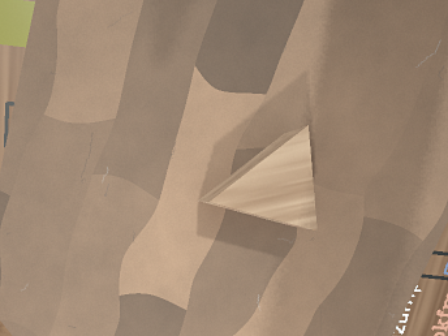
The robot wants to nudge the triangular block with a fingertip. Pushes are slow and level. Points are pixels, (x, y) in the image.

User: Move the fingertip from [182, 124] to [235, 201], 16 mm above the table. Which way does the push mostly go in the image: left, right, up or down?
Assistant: down

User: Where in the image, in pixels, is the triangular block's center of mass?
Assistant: [267, 187]

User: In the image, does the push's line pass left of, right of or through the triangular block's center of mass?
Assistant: Left of it

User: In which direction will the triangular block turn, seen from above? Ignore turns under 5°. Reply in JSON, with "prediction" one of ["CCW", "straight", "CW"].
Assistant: {"prediction": "CCW"}
